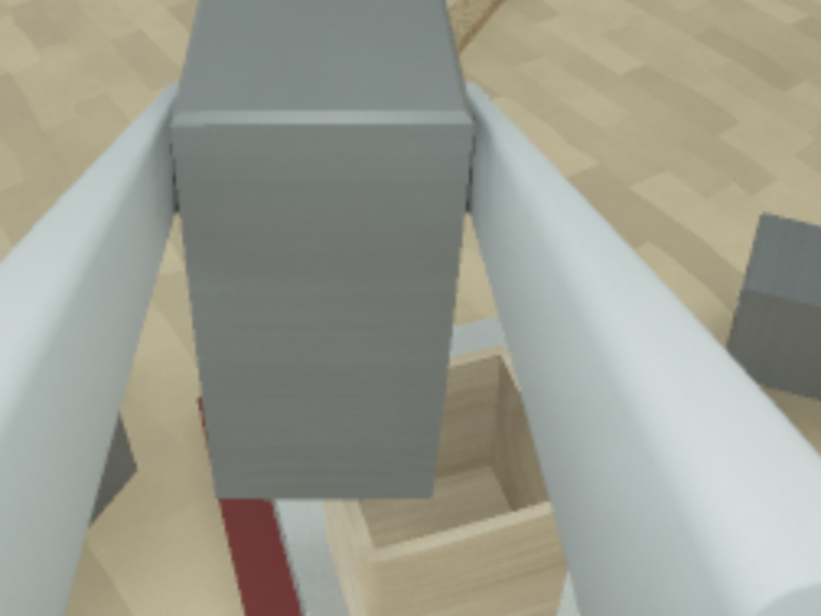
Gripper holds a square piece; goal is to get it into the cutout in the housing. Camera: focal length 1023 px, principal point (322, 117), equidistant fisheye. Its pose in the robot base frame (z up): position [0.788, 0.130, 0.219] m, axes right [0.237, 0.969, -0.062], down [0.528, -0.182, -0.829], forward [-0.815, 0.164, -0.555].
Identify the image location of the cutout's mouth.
(442, 445)
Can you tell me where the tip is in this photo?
(323, 421)
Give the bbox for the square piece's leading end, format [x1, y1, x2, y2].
[223, 353, 424, 497]
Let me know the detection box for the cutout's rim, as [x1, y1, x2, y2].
[323, 354, 572, 549]
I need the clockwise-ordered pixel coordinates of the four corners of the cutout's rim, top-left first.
(323, 397), (500, 354), (572, 494), (374, 549)
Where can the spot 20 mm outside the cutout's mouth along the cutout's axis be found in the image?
(445, 371)
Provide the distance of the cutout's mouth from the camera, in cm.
18.5 cm
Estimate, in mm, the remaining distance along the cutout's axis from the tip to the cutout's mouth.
9.2 mm
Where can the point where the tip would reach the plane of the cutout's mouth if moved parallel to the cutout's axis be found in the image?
(326, 453)
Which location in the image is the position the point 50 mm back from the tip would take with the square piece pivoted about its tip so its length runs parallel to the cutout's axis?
(301, 192)
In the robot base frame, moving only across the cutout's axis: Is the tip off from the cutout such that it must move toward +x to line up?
yes
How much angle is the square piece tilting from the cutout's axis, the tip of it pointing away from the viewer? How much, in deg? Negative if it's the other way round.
0
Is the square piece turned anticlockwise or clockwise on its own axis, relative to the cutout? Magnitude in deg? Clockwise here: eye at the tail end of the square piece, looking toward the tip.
clockwise, 14°
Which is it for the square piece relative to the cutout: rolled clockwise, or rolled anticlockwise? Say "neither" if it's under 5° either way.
clockwise
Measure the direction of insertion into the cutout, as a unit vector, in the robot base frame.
[0.00, 0.00, -1.00]
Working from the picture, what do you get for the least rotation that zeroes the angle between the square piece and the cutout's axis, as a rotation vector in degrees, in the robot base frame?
[3, 0, 0]
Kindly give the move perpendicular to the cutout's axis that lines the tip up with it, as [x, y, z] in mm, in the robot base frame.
[4.3, 20.1, 0.0]
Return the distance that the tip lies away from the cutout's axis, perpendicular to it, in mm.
20.6 mm
